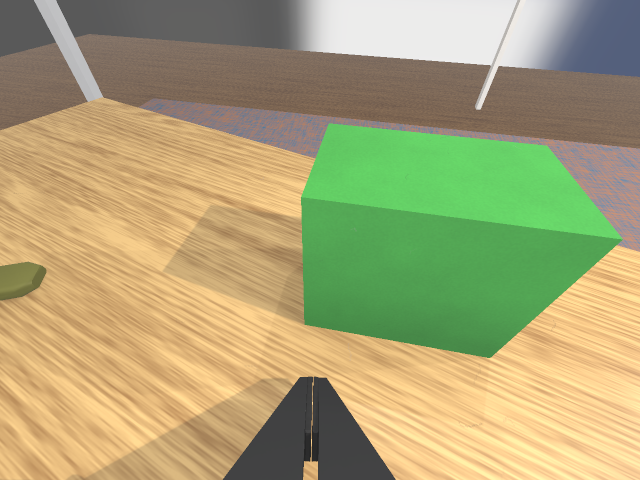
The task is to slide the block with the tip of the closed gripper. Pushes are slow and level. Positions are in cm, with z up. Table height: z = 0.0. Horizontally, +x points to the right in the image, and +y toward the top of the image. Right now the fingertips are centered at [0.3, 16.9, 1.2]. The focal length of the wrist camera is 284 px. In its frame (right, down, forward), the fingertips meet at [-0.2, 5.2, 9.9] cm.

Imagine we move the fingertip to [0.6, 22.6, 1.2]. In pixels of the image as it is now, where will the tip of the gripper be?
[322, 264]

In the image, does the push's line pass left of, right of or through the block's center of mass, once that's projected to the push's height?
Left of it

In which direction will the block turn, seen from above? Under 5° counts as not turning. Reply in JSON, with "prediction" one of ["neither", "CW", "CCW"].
{"prediction": "CW"}
